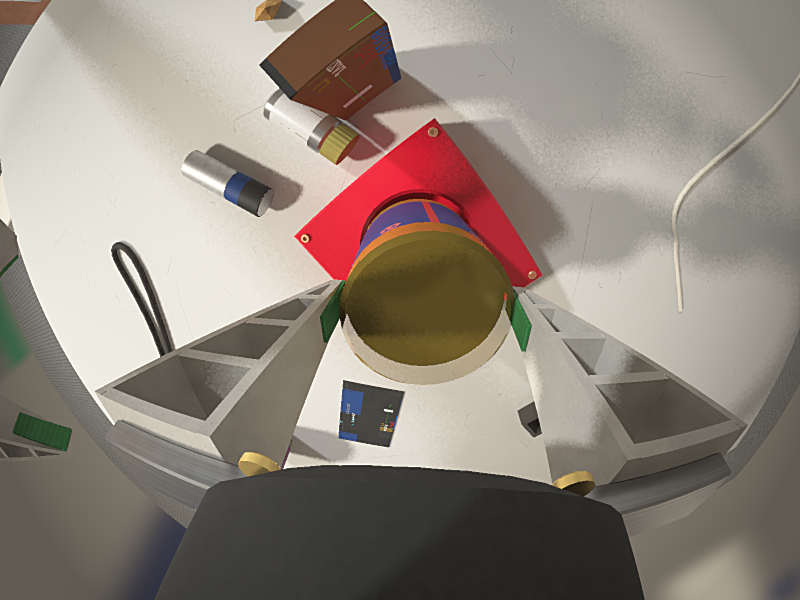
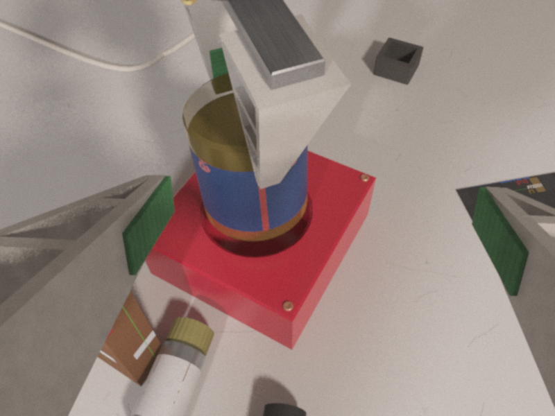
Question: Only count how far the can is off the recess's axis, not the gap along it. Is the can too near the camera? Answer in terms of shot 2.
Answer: Yes

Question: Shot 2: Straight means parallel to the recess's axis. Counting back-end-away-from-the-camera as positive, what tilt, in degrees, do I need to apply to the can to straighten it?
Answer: -3.2 degrees
